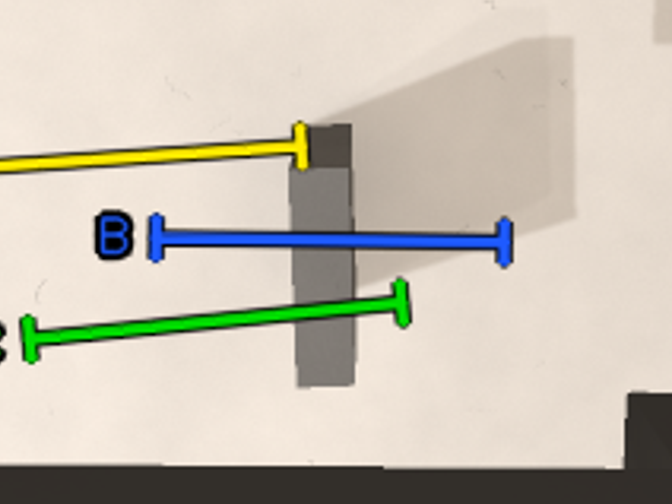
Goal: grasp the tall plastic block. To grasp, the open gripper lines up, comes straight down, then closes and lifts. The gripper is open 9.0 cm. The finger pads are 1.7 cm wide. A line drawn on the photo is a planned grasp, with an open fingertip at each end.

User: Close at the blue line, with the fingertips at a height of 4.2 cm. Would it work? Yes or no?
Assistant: Yes
